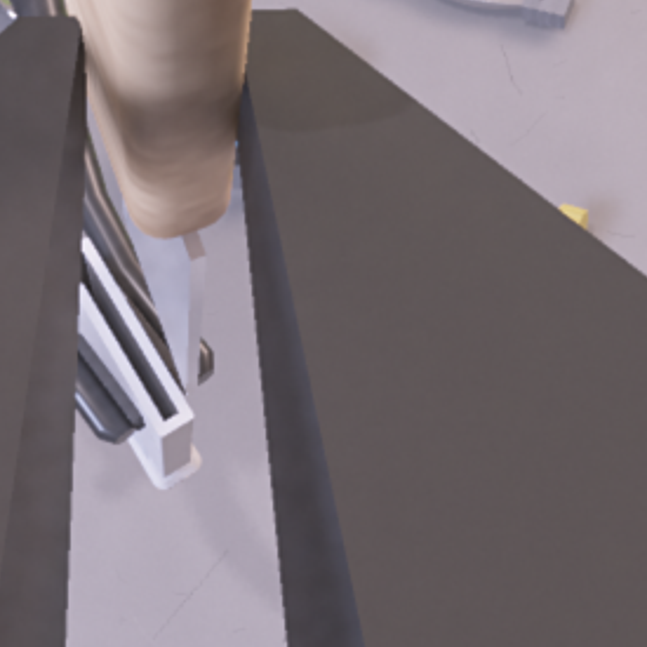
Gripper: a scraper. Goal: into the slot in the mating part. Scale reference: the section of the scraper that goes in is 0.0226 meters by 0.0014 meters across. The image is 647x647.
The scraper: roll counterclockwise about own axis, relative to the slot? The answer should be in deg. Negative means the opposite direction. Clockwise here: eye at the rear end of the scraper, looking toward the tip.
-12

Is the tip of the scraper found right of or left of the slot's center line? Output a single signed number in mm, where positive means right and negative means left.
4.6

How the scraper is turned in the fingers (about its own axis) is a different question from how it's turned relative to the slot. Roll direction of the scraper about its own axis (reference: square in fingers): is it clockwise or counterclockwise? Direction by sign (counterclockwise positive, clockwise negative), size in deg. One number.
18

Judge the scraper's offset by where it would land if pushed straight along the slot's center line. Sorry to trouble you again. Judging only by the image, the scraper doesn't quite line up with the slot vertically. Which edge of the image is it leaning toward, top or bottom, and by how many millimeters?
Top, 2.6 mm

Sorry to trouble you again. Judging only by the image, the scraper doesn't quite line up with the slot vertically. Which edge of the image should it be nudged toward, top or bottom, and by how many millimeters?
Bottom, 2.6 mm
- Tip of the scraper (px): (160, 313)
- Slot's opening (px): (123, 335)
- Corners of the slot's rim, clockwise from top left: (68, 259), (83, 250), (179, 413), (164, 422)
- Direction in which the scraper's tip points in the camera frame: [0.01, 0.34, 0.94]

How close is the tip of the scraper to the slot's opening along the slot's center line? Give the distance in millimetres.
Unclear when looking along the axis: roughly 0 to 9 mm. A side view would help.
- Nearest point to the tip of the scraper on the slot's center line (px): (122, 334)
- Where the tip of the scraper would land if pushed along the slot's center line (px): (160, 314)
